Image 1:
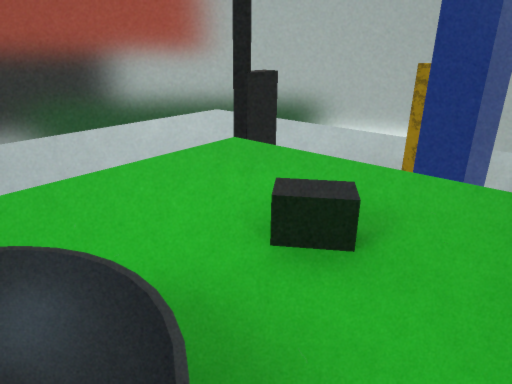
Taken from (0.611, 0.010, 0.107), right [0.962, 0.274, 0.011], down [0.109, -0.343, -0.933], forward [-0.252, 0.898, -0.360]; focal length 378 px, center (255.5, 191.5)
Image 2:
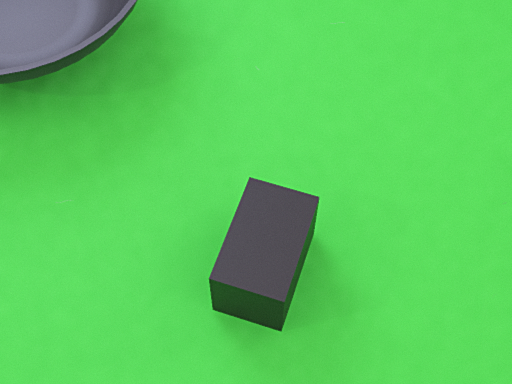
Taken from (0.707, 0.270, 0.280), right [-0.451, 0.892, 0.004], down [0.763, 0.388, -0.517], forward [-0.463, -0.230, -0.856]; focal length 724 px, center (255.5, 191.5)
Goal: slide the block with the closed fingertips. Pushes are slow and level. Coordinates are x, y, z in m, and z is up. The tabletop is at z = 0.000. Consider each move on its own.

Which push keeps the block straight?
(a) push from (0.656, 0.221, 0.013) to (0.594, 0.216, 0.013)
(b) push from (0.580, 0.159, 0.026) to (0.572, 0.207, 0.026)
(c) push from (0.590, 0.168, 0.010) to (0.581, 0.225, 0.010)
(a)
